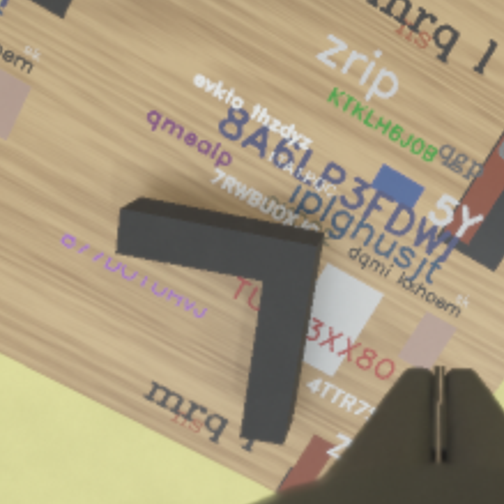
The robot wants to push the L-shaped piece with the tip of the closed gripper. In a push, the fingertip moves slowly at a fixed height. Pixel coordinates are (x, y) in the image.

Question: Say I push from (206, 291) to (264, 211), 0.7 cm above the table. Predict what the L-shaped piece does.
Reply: It slides, and turns clockwise by about 25° (seen from above).
